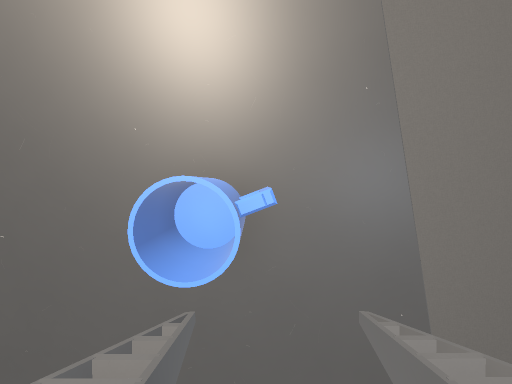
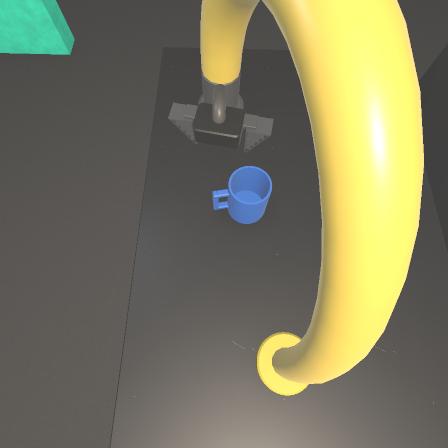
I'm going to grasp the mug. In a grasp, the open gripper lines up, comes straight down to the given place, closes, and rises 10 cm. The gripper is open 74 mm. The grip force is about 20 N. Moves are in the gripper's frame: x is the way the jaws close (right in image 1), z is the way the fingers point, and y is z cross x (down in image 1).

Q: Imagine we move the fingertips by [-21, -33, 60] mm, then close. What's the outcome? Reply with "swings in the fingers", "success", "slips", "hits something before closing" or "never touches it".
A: success
